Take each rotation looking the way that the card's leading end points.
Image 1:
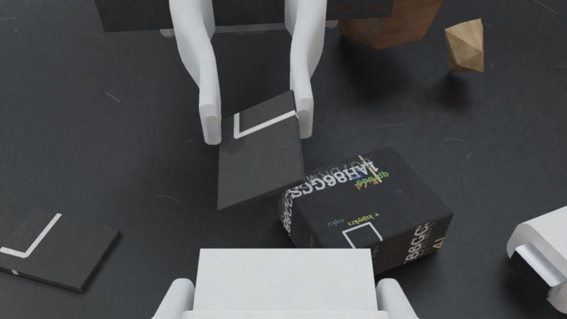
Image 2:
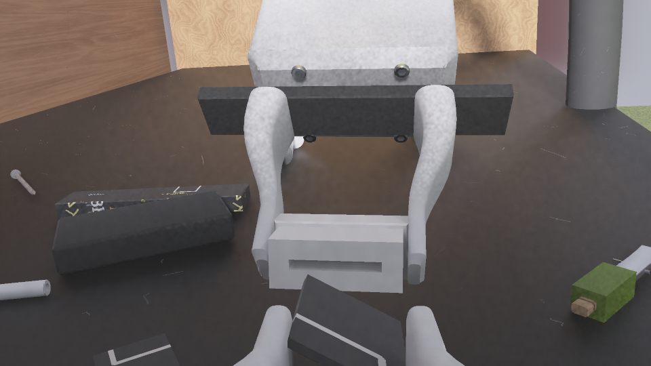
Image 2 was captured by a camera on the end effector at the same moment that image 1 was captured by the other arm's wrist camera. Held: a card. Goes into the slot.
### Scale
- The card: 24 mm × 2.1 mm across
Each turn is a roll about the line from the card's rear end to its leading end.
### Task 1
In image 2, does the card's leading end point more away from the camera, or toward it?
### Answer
away
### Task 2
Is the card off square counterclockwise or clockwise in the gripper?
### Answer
clockwise
